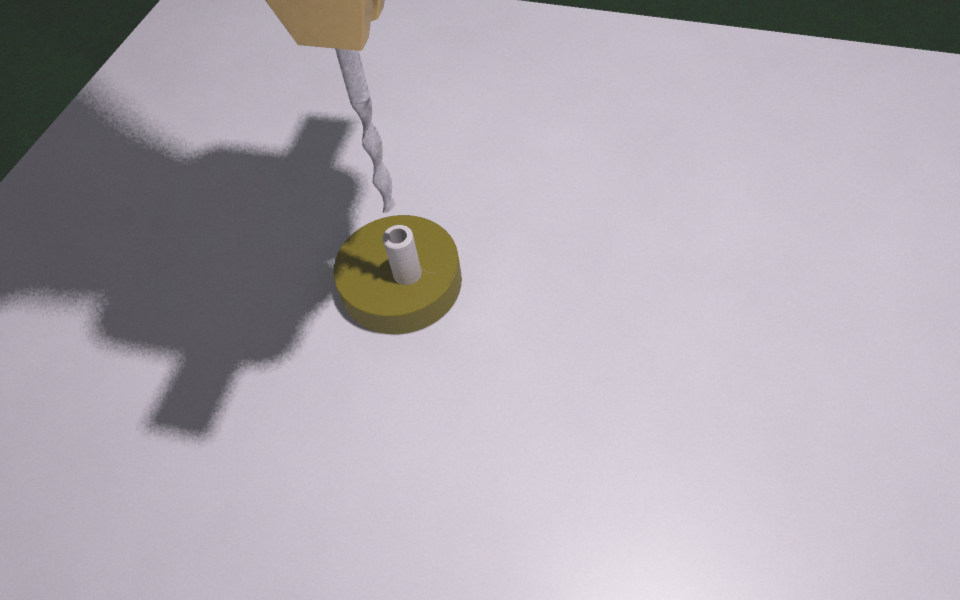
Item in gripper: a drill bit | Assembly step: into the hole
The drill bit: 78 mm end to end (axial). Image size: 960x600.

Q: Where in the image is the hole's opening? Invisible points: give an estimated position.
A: [397, 236]

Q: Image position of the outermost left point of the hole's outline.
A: [387, 238]

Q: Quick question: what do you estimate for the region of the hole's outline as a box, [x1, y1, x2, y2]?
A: [387, 228, 406, 243]

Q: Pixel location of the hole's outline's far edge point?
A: [395, 228]

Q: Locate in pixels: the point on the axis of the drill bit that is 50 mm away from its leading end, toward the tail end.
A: [354, 76]

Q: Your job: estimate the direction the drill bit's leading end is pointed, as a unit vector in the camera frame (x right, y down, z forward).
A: [0.10, 0.62, 0.78]

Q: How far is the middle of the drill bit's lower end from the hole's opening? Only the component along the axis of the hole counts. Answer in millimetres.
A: 19 mm

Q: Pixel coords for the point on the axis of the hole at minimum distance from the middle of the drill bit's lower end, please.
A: [387, 200]

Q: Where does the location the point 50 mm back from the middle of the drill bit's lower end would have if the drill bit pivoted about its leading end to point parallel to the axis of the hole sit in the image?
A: [356, 85]

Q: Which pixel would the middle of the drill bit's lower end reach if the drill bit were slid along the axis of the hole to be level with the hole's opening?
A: [398, 242]

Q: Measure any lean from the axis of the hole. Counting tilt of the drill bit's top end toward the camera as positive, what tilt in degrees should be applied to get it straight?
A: 5°

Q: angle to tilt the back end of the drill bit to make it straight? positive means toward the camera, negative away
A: +5°

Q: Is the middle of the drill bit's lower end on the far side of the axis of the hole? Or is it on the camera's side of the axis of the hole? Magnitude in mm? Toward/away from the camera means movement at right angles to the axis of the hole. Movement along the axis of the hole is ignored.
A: Camera's side, 3 mm

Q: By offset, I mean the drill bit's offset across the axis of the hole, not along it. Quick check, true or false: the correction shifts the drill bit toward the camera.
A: False
